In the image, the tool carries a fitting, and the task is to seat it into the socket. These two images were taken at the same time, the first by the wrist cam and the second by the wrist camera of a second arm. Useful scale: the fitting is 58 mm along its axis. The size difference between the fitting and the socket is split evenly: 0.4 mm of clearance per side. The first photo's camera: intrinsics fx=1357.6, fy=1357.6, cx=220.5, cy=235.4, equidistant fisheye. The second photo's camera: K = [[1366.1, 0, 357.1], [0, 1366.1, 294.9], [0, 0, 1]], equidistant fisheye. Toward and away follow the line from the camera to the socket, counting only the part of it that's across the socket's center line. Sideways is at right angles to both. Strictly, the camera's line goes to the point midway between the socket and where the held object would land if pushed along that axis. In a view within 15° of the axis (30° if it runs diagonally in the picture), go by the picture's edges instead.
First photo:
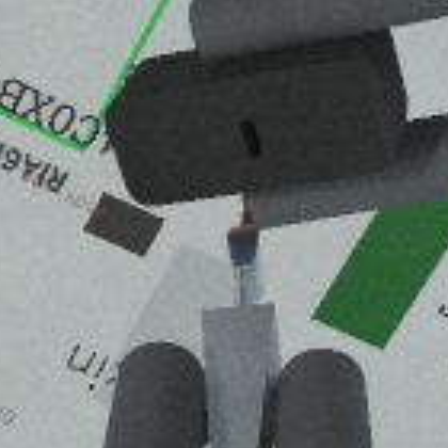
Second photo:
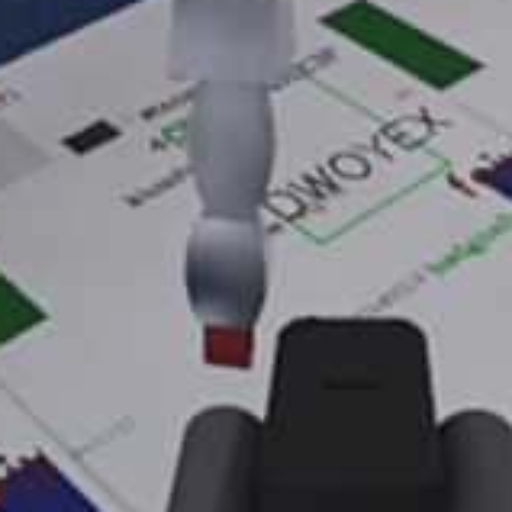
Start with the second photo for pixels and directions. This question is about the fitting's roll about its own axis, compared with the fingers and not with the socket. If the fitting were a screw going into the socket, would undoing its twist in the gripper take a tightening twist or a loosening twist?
It would take a tightening twist of 9 degrees.
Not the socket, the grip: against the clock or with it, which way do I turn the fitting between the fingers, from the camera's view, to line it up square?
with
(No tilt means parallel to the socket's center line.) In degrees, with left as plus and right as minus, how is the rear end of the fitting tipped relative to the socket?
-2°
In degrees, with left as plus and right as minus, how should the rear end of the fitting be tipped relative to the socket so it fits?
+2°
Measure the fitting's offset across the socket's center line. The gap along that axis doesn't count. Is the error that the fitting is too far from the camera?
Yes
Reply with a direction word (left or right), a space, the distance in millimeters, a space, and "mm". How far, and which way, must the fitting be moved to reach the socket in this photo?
right 12 mm
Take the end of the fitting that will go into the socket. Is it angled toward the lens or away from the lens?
Away from the lens
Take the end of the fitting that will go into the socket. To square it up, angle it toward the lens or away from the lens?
Toward the lens
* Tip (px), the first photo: [247, 226]
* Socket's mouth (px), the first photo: [251, 139]
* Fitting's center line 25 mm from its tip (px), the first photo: [244, 314]
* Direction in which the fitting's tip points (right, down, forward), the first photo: [0.03, -0.41, 0.91]
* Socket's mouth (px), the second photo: [350, 385]
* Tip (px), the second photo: [228, 364]
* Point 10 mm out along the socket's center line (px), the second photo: [352, 288]
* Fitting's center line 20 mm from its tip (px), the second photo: [230, 185]
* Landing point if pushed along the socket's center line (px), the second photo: [228, 368]
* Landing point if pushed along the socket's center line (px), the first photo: [248, 225]
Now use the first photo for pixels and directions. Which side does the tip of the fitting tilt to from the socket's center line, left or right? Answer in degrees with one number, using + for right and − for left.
-8
